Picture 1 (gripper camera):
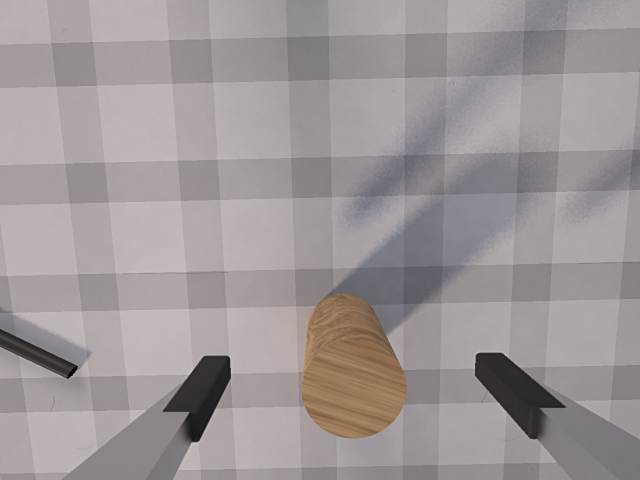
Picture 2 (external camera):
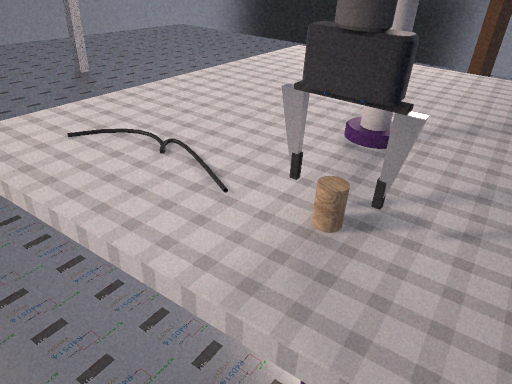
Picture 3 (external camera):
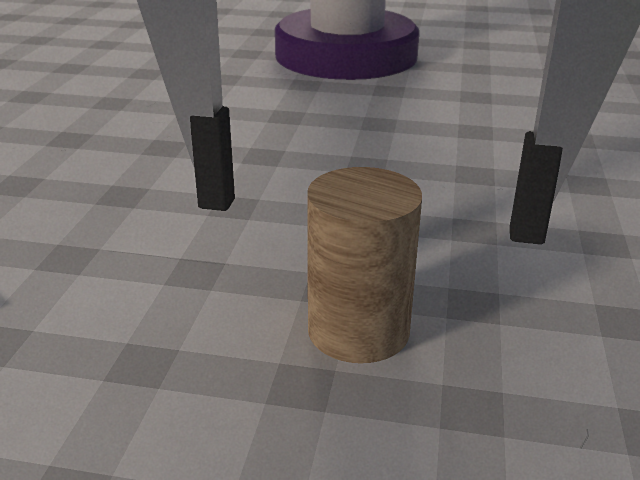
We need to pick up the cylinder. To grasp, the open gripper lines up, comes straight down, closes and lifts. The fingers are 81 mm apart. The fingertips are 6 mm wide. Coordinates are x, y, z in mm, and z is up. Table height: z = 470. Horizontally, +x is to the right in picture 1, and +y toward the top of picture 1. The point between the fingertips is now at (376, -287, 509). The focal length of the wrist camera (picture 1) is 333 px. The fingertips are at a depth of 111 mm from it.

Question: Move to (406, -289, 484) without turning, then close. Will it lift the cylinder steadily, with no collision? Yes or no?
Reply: No

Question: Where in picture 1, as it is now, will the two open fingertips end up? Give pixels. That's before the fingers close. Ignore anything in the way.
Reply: (320, 341) and (519, 339)

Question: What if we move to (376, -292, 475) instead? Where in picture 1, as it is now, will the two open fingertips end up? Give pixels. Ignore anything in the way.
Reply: (252, 339) and (438, 337)

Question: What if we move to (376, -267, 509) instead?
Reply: (229, 308) and (477, 305)

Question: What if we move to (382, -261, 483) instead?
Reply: (259, 272) and (462, 270)

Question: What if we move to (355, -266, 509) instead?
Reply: (166, 304) and (414, 302)

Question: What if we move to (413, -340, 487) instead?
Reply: (337, 461) and (532, 459)

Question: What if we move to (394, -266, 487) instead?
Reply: (290, 286) and (498, 284)
